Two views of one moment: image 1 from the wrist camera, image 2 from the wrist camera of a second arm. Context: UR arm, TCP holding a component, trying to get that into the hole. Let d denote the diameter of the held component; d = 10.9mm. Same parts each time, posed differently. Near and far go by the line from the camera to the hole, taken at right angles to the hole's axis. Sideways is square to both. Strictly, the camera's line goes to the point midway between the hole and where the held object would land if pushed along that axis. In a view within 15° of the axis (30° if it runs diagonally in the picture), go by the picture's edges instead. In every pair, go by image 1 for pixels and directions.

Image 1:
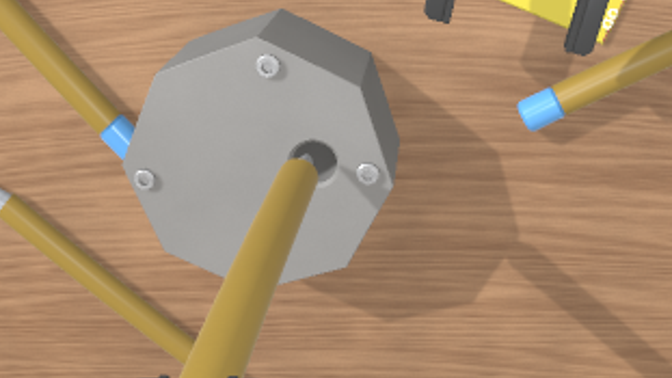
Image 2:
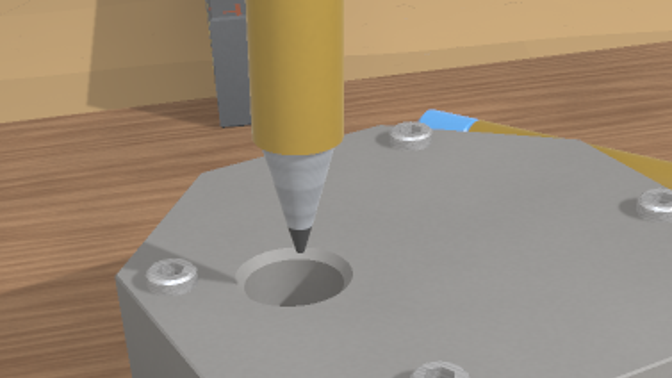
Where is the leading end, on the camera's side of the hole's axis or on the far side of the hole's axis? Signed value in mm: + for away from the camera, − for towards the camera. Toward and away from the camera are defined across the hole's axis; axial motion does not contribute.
-6

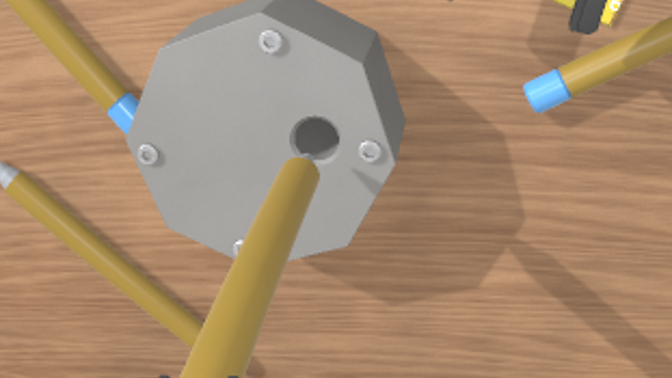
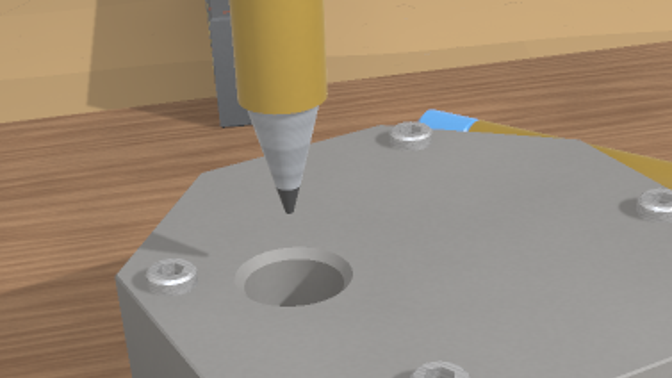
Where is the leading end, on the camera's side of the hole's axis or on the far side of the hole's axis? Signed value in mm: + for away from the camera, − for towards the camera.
0
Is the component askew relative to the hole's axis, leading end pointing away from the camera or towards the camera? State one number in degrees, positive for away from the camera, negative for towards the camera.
0

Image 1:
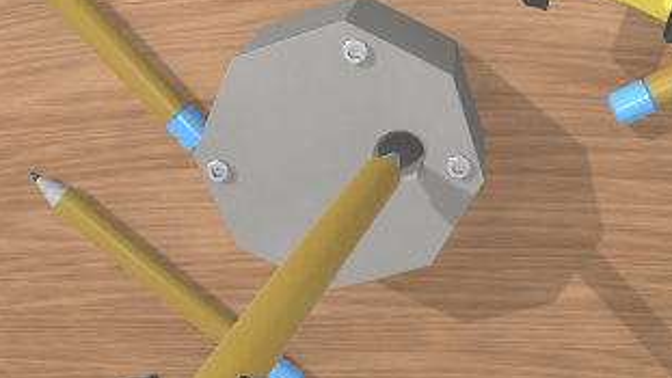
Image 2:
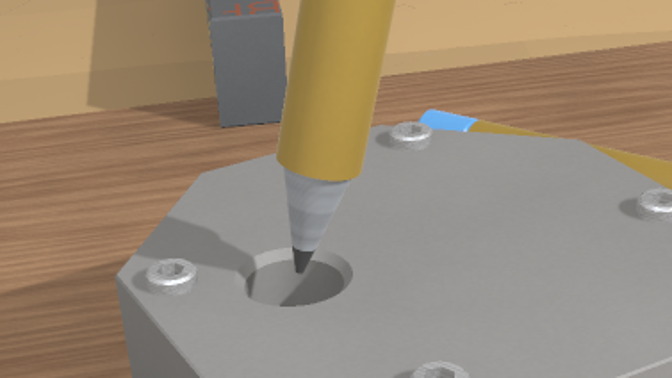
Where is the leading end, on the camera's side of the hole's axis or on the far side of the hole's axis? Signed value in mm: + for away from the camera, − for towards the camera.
-2
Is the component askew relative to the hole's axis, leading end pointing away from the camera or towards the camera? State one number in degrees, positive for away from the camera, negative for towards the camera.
-4

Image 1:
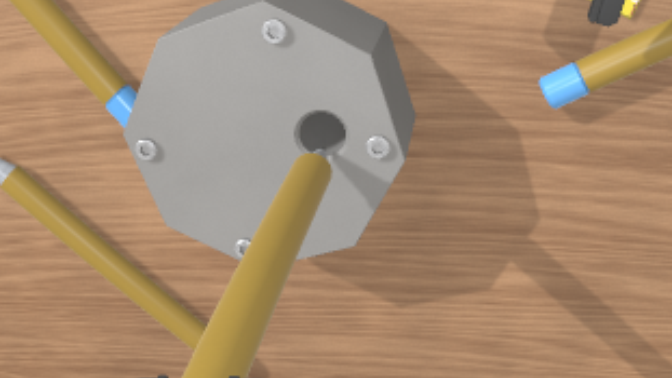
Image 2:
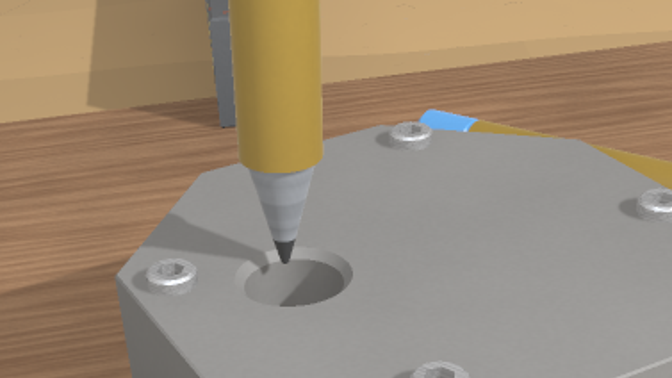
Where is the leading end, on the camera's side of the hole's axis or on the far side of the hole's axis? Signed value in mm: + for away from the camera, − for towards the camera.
+3
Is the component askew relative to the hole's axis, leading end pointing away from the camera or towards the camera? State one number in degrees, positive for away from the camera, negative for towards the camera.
-1
